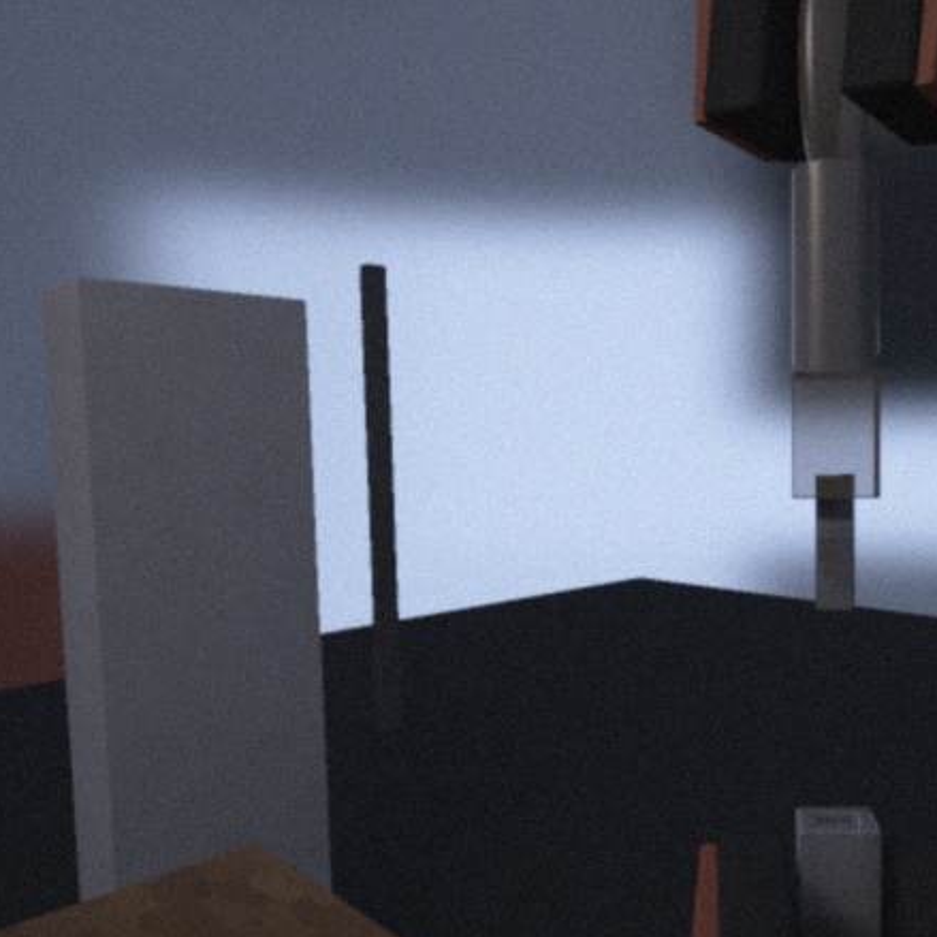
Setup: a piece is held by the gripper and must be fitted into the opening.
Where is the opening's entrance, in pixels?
(836, 818)

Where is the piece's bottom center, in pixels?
(834, 608)

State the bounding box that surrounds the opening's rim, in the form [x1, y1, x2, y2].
[813, 813, 860, 823]

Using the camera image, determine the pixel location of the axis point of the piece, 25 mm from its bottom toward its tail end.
(834, 418)

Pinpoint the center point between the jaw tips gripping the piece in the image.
(838, 128)

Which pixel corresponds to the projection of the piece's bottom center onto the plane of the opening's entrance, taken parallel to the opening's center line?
(835, 813)

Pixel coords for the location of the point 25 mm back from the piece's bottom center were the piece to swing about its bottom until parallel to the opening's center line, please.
(834, 418)

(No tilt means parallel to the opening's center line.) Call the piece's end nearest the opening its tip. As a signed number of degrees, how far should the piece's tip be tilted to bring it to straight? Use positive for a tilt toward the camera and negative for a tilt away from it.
-2°

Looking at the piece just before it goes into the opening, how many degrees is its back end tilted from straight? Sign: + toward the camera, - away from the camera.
-2°

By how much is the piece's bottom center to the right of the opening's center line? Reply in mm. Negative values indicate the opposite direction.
-0.2

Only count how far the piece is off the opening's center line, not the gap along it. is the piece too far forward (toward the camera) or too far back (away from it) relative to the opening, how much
too far back, 1.6 mm

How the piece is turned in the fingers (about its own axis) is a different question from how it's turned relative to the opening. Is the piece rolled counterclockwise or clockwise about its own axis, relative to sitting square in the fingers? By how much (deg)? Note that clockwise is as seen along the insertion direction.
29° counterclockwise

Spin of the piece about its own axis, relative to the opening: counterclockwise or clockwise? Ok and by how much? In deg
6° clockwise

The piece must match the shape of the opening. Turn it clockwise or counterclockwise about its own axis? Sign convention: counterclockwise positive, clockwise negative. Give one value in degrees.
6

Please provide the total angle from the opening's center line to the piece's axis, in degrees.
2
